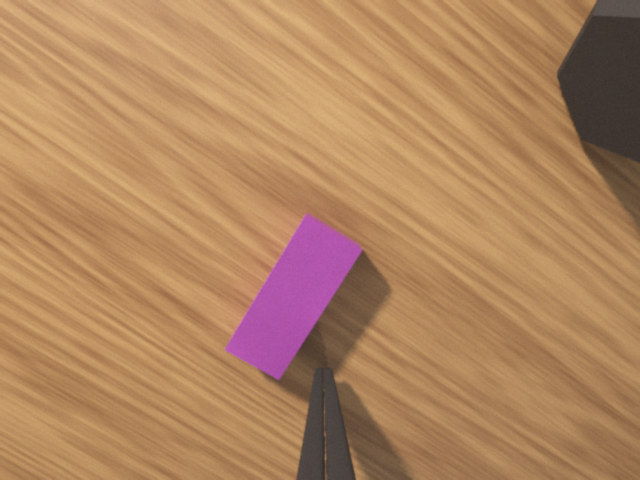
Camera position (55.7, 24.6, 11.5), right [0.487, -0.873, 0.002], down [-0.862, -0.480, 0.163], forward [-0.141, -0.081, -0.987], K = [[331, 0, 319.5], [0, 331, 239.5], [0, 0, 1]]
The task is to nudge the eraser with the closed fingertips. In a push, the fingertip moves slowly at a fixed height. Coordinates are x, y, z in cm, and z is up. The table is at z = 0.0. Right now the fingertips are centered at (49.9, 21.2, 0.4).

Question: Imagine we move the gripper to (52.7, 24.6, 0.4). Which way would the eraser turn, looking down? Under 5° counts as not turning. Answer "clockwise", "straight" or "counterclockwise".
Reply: clockwise
